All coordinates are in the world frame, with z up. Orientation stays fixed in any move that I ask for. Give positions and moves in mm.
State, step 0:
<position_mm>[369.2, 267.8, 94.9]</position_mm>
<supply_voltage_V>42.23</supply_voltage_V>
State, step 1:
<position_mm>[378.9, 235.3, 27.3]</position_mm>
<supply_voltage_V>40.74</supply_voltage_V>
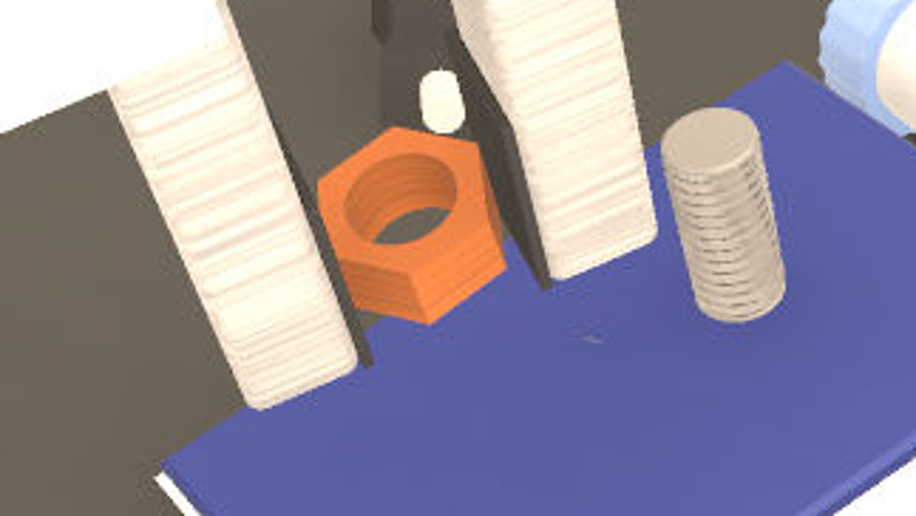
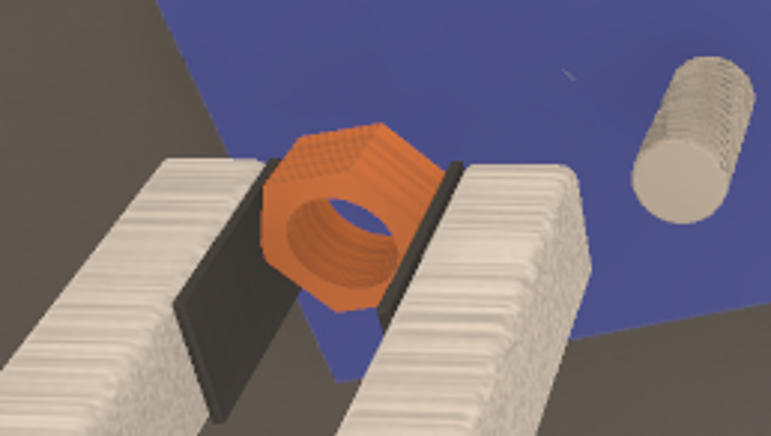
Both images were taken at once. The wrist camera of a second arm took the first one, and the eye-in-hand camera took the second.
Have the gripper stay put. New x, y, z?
[378.9, 235.3, 27.3]

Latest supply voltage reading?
40.74 V
